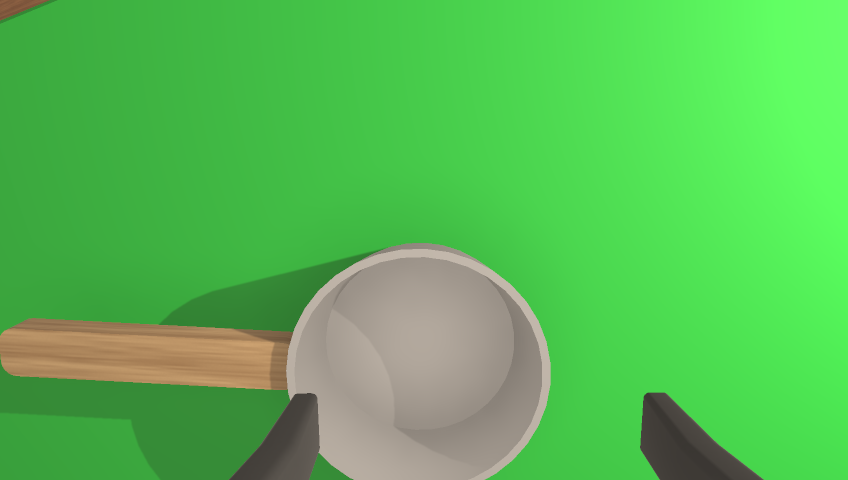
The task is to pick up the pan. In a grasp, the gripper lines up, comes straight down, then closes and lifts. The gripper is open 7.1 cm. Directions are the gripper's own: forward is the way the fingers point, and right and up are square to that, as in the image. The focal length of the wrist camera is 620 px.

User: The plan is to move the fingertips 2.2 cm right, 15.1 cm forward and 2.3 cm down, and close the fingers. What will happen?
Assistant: It swings in the fingers, since they grip too far from its center of mass.

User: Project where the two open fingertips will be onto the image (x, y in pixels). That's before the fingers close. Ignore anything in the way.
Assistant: [425, 310] and [578, 309]

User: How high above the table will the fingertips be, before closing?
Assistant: 1.7 cm

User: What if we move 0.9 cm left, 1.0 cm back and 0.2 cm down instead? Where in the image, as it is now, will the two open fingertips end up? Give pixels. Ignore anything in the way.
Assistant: [267, 457] and [614, 456]

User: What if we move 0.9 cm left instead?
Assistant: [276, 423] and [599, 422]
